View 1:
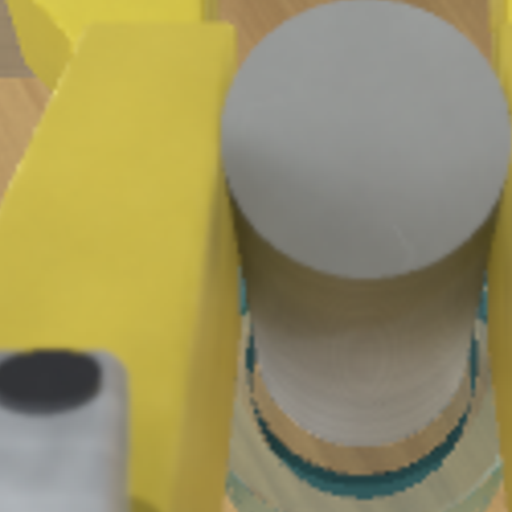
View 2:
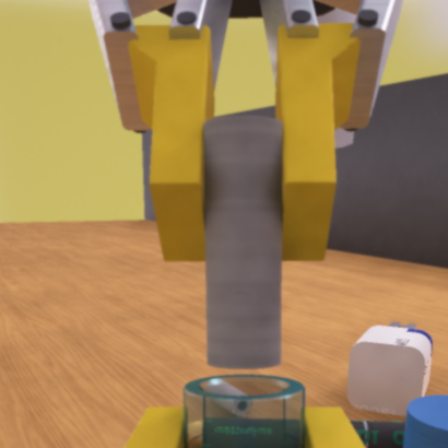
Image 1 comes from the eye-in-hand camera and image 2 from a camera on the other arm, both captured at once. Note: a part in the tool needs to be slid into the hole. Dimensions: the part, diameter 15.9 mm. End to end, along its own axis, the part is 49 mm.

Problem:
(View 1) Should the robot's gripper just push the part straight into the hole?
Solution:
Yes. It's lined up and straight, so push it straight in.
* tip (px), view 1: [362, 338]
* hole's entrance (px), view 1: [362, 352]
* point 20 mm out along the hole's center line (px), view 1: [363, 287]
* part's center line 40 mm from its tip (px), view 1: [365, 180]
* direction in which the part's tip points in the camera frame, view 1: [0.00, 0.44, 0.90]
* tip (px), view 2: [244, 362]
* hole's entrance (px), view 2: [244, 385]
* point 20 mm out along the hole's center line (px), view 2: [243, 292]
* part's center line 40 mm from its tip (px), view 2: [243, 168]
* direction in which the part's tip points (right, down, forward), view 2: [0.00, 0.99, 0.16]
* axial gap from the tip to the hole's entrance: 5.0 mm
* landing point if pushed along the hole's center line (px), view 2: [244, 385]
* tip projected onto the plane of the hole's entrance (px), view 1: [362, 352]
